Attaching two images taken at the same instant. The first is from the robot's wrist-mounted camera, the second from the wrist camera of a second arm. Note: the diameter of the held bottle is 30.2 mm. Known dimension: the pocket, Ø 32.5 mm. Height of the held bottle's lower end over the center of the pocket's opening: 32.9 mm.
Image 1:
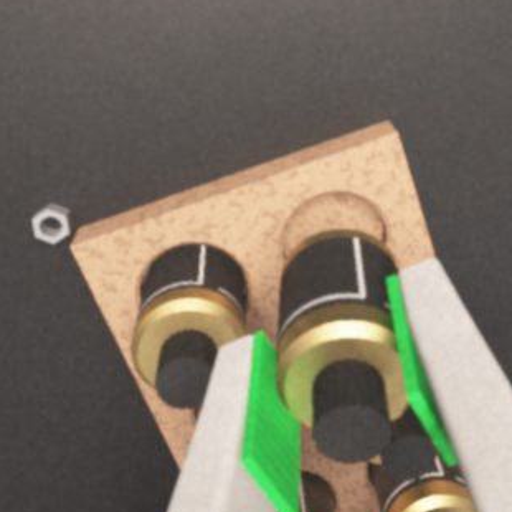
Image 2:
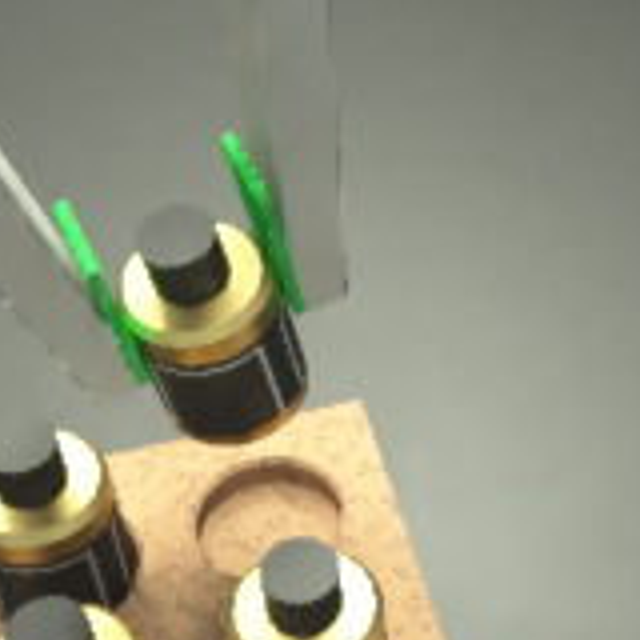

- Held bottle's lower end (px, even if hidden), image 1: (340, 274)
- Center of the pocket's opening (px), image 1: (335, 244)
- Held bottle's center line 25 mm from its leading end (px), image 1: (345, 342)
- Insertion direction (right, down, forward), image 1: [-0.13, -0.28, 0.95]
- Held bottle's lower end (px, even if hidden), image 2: (239, 391)
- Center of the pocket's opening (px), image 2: (269, 516)
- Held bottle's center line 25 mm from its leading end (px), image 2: (209, 318)
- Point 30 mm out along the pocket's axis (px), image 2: (255, 430)
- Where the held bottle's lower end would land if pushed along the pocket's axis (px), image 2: (255, 487)
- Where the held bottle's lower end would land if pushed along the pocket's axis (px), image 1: (323, 220)

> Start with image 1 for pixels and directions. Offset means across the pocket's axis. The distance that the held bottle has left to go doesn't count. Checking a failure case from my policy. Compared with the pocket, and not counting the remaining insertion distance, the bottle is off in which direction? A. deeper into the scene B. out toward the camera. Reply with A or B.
B

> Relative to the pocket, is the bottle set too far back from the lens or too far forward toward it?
Too far forward toward the lens, 9 mm.

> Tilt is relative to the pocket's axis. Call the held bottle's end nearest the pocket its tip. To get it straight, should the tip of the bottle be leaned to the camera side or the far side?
Lean it 4.8° to the far side.

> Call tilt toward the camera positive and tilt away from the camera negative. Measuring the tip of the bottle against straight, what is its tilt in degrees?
+4.8°

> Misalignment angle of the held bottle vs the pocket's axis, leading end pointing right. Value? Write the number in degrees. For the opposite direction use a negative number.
7.7
